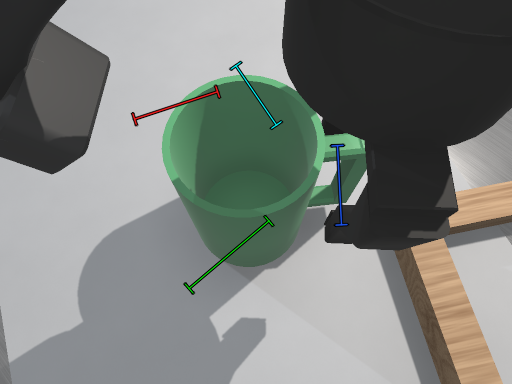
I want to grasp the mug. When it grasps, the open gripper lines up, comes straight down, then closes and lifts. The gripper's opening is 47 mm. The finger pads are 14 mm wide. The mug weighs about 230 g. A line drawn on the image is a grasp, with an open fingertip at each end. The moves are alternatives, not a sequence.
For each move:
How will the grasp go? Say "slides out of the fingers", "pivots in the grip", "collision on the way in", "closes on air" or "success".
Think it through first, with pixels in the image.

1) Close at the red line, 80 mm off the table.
Open fingertips: (134, 119) and (217, 91)
Way in: clear.
Between the pads: nothing. They close 4 mm to the side of it.
Answer: closes on air

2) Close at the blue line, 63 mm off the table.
Open fingertips: (341, 224) and (337, 145)
Way in: clear.
The fingers overlap it by 28 mm from their tips.
Width at the pads: 11 mm
Once gripped, the pads press on it head-on.
Weight: about 230 g
Center of mass: (257, 189), 48 mm horizontally from the middle of where it's gripped
The pads can hold that.
Answer: success
